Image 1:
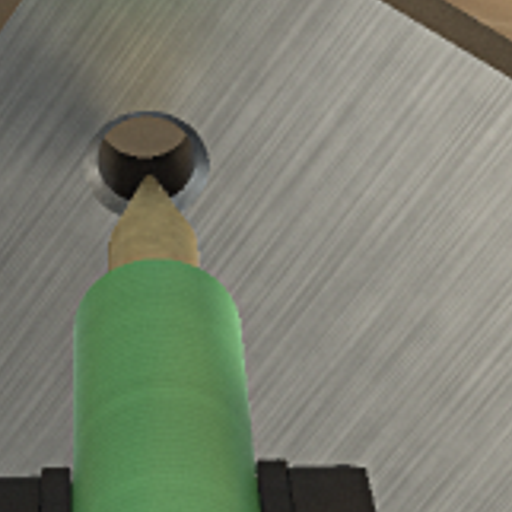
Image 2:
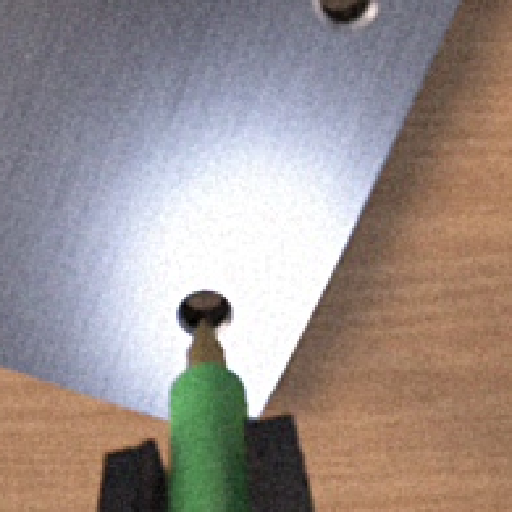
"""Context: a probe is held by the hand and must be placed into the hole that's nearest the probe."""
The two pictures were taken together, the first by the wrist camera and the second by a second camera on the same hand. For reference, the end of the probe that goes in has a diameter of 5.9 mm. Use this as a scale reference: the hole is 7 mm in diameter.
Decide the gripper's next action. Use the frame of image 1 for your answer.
It's lined up and straight, so guide it straight in.
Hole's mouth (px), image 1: [146, 166]
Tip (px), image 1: [149, 180]
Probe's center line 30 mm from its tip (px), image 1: [162, 435]
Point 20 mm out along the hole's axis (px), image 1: [153, 322]
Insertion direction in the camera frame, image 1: [0.03, -0.36, 0.93]
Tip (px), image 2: [204, 321]
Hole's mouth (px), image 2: [205, 314]
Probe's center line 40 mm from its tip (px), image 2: [212, 497]
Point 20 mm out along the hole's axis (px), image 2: [209, 391]
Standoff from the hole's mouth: 2.0 mm
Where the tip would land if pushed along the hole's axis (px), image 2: [203, 314]
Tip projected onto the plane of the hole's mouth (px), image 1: [149, 166]
